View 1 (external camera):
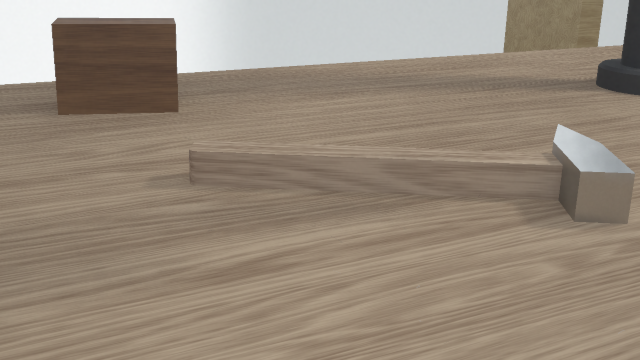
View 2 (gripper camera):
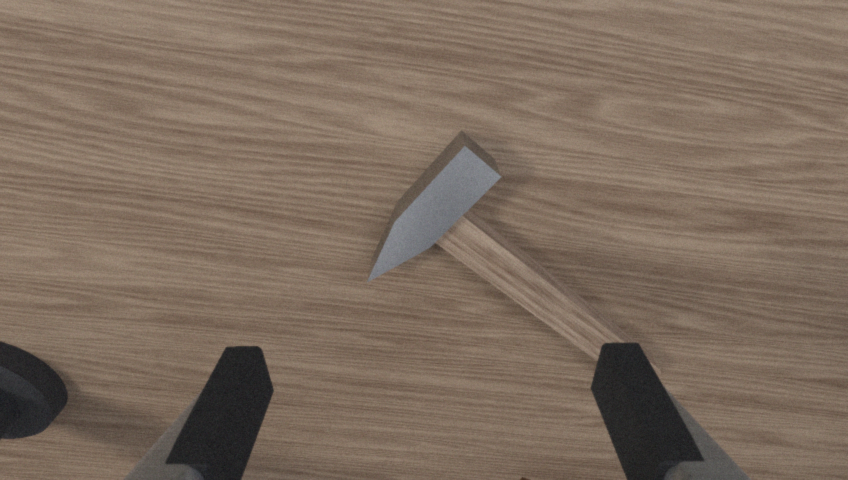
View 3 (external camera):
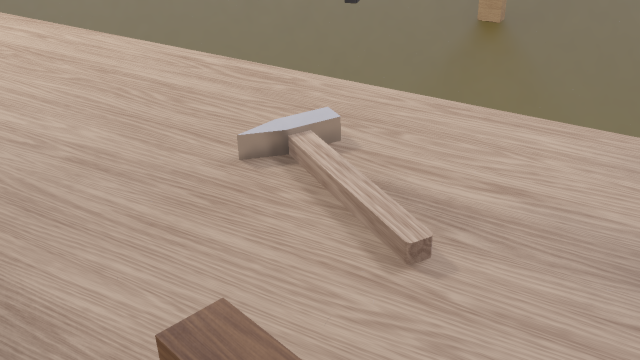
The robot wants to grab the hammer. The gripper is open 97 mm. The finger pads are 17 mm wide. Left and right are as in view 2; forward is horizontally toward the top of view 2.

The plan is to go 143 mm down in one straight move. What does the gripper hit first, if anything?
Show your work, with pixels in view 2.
Path of the gripper's tip: (431, 368) to (428, 178)
Height above the table: 137 mm to -7 mm
After 137 mm, a finger hits the table at (534, 166).
Answer: The table
